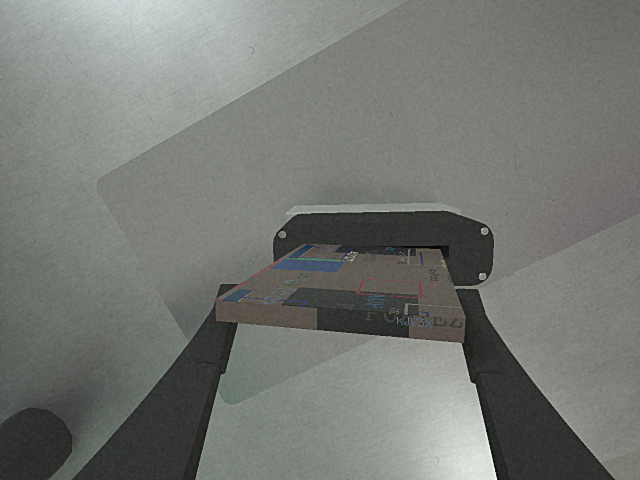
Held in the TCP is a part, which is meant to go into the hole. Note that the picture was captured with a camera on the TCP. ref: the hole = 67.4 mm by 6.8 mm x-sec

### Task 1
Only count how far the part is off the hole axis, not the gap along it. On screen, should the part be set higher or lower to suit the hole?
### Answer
lower
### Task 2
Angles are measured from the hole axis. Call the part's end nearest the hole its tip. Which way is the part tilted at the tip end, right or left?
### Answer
Right
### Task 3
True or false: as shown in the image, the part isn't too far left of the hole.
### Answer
False
